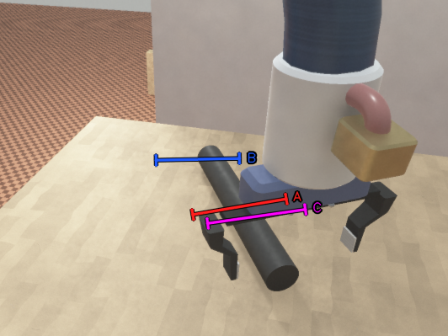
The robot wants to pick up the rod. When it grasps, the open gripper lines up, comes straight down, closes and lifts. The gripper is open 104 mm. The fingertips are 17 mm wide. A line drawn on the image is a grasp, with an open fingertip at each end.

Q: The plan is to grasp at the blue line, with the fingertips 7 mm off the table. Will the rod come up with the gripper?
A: No.
